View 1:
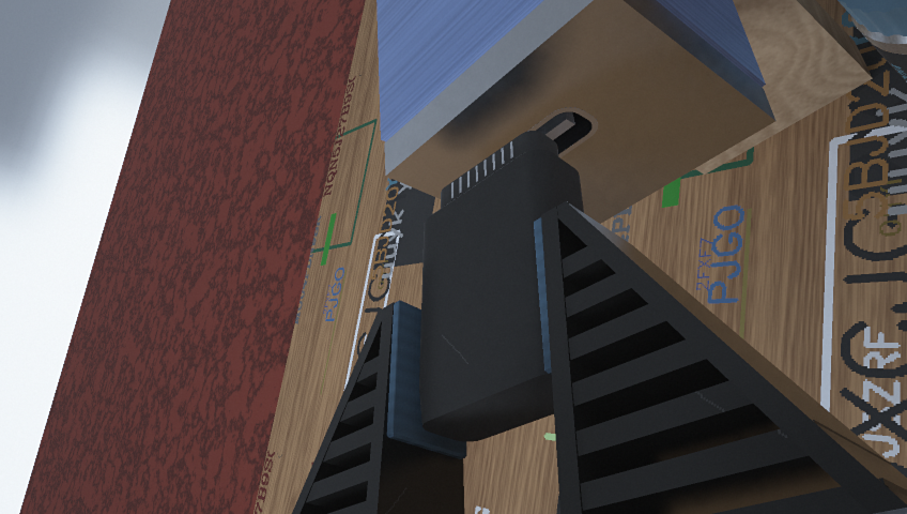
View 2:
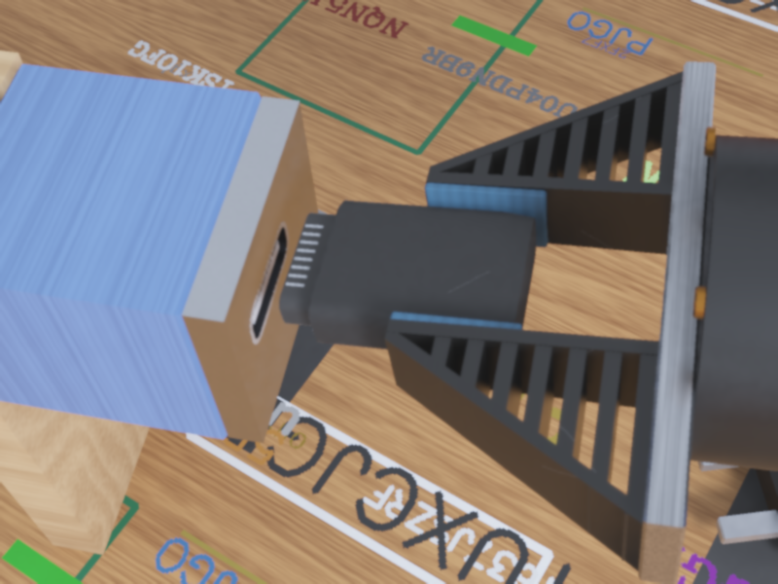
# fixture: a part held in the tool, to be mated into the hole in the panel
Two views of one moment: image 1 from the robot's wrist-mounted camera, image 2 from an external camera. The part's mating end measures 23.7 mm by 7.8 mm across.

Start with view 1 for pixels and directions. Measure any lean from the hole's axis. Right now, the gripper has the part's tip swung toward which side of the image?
Right
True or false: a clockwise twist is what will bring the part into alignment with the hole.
False
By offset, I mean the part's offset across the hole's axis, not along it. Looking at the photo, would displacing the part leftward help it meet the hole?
No
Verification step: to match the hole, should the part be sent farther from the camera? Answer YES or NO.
YES
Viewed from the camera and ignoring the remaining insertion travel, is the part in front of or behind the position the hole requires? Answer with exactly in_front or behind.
in_front
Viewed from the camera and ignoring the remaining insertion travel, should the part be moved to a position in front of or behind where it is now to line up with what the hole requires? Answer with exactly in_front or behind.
behind
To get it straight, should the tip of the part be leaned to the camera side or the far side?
Lean it 4.3° to the camera side.
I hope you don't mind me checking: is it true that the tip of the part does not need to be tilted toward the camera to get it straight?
No
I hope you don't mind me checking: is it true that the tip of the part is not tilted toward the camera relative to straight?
Yes
